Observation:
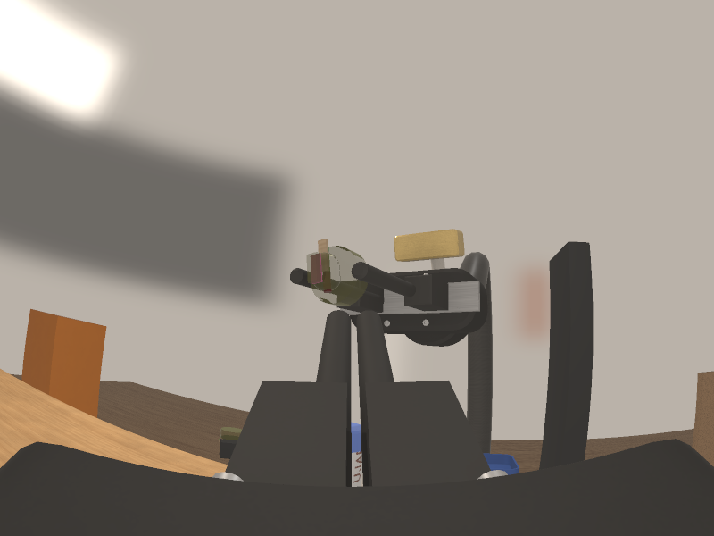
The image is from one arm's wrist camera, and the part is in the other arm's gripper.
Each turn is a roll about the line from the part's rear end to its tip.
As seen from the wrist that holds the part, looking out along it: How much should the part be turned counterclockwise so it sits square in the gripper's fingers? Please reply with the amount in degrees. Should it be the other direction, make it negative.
8

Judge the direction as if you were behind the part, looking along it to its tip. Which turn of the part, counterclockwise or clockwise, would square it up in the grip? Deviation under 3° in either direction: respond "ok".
counterclockwise

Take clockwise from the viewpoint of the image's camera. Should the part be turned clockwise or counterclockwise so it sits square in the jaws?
clockwise
